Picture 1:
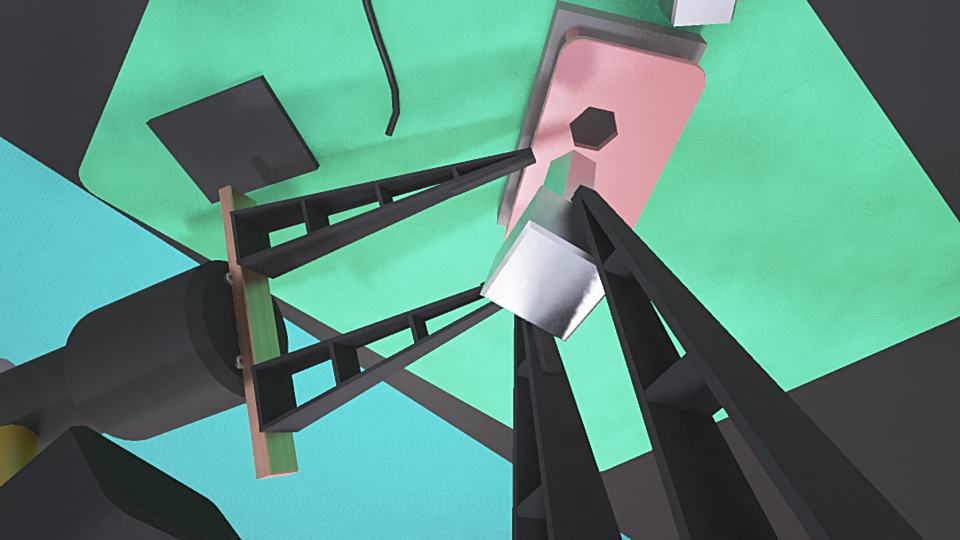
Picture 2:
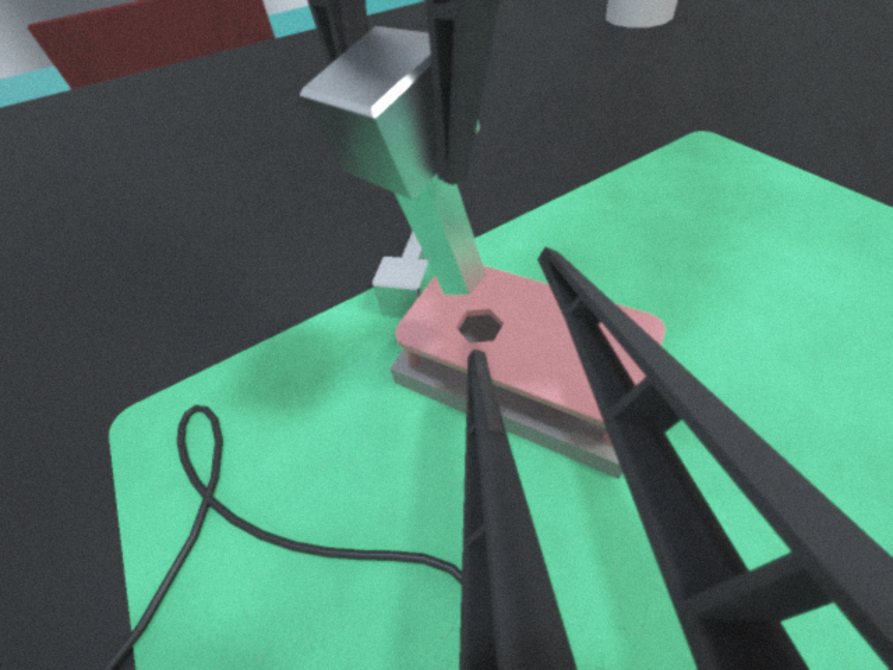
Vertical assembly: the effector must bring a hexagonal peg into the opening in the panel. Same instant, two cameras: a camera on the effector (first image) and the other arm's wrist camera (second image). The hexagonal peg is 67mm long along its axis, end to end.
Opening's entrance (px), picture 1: (593, 129)
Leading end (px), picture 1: (572, 174)
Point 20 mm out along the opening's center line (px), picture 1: (600, 155)
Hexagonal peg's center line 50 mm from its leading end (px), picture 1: (556, 250)
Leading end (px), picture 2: (460, 276)
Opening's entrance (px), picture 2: (479, 325)
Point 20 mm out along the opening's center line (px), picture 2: (478, 290)
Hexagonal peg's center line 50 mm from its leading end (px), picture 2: (404, 139)
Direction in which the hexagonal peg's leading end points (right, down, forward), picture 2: [0.28, 0.49, 0.82]
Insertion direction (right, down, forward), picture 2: [0.09, 0.62, 0.78]
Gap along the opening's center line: 36.9 mm
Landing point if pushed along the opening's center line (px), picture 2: (466, 346)
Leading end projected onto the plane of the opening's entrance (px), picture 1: (565, 122)
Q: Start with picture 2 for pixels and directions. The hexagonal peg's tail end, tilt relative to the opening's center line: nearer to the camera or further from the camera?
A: Nearer
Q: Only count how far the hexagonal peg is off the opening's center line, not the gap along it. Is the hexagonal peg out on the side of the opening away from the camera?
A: No
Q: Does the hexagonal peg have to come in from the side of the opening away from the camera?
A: No
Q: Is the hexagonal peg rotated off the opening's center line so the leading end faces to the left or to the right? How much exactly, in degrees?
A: Right, 11°
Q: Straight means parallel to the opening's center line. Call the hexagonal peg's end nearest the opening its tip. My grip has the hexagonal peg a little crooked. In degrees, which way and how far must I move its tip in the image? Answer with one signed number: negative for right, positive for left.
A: 11°
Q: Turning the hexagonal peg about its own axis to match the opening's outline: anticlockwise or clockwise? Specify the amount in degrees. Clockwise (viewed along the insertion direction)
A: Anticlockwise, 14°
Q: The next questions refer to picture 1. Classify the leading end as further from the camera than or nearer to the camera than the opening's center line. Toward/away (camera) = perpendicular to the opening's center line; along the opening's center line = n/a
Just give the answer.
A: Nearer
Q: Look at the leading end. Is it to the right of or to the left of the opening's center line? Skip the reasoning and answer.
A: Left
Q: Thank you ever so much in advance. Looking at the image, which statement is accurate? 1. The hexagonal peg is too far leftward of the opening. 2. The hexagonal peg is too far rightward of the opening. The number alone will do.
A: 1
